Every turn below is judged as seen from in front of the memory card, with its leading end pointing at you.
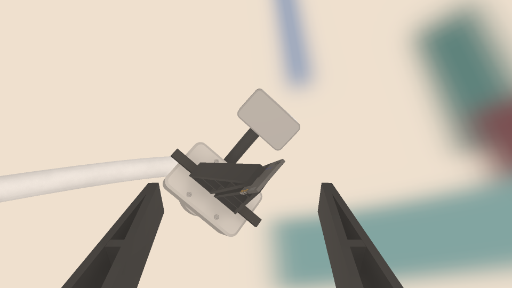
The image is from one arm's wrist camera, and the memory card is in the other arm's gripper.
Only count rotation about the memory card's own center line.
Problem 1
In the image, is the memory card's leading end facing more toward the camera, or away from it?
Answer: toward

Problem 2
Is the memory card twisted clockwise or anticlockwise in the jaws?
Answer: clockwise
